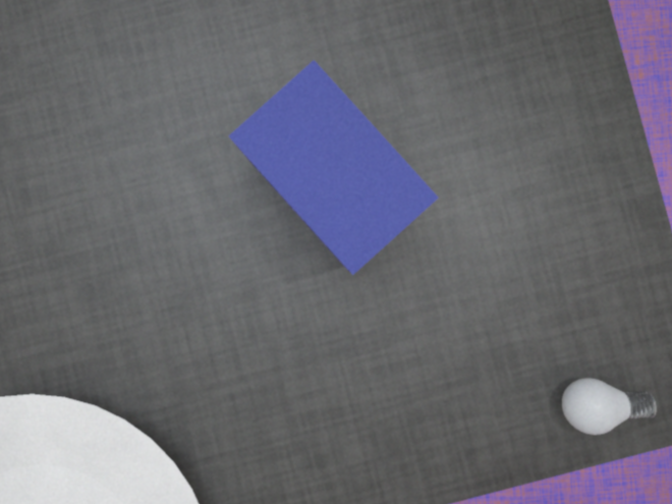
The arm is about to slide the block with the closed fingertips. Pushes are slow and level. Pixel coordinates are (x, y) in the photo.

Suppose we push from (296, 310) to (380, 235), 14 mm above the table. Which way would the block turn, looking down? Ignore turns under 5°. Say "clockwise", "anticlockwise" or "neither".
anticlockwise
